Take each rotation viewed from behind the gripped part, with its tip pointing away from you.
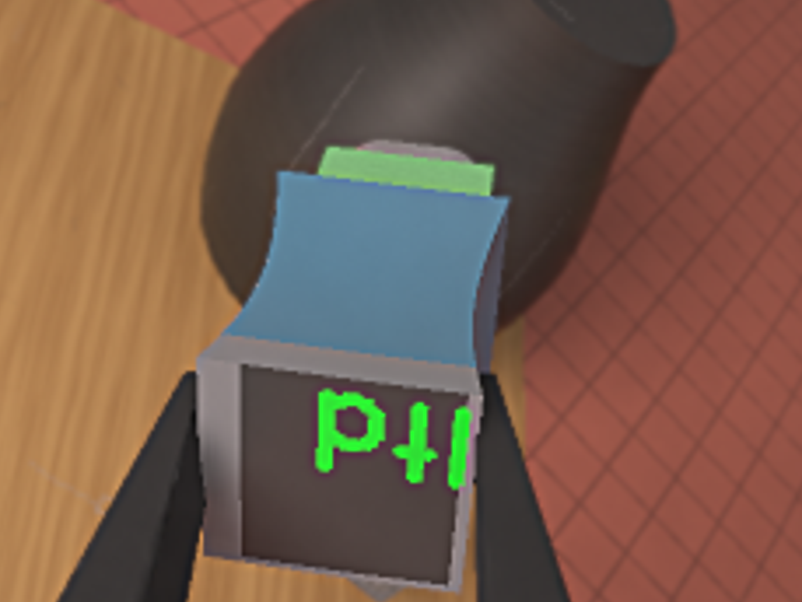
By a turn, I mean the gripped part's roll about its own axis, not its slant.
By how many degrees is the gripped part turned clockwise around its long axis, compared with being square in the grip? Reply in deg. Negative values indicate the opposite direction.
+5

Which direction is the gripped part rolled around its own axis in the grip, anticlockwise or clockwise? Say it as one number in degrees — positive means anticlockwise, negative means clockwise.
-5
